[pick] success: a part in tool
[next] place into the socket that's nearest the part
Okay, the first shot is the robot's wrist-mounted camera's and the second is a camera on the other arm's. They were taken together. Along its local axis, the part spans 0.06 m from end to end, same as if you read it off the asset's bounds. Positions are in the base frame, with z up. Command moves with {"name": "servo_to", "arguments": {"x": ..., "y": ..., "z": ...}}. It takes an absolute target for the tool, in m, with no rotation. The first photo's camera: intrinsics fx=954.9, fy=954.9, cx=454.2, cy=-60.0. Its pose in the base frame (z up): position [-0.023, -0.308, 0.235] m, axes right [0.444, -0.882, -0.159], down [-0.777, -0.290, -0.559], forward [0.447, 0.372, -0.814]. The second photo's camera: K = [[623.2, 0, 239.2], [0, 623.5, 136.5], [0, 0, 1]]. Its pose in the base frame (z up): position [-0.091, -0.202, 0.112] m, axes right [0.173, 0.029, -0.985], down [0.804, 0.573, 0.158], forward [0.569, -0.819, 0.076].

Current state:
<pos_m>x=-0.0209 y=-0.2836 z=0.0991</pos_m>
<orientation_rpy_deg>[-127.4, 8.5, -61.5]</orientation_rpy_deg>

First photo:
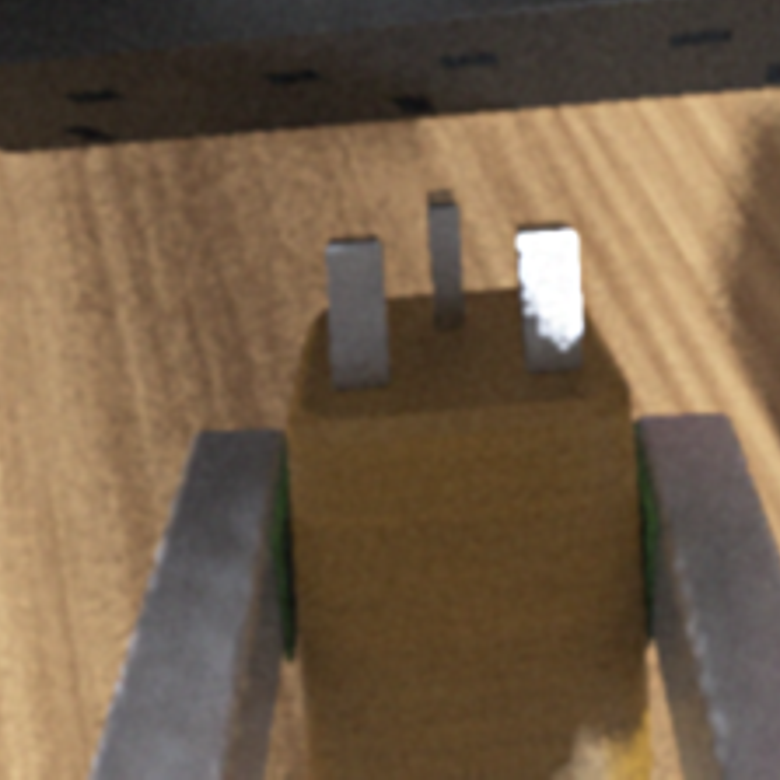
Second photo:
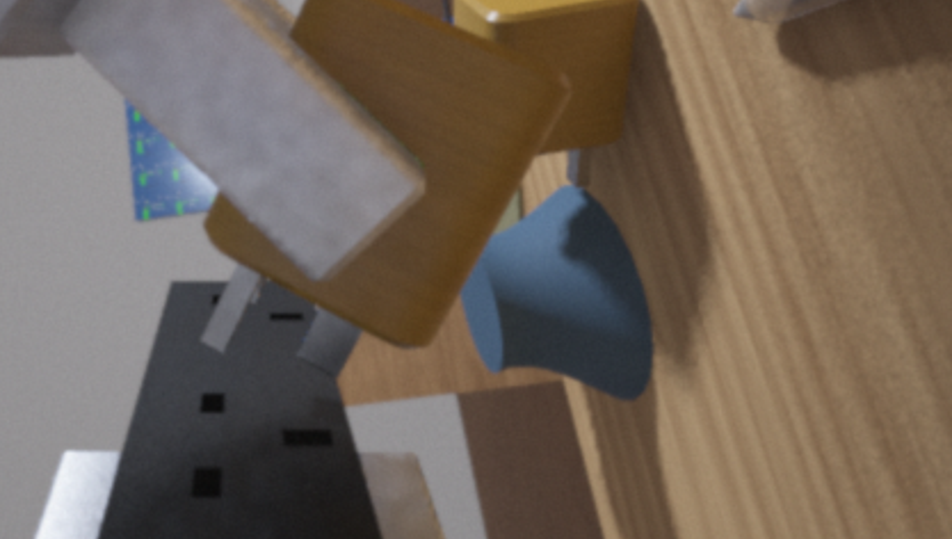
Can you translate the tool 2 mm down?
{"name": "servo_to", "arguments": {"x": -0.0209, "y": -0.2836, "z": 0.0971}}
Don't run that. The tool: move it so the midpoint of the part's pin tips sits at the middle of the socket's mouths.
{"name": "servo_to", "arguments": {"x": -0.0102, "y": -0.2725, "z": 0.1041}}
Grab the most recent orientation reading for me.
[-127.4, 8.5, -61.5]
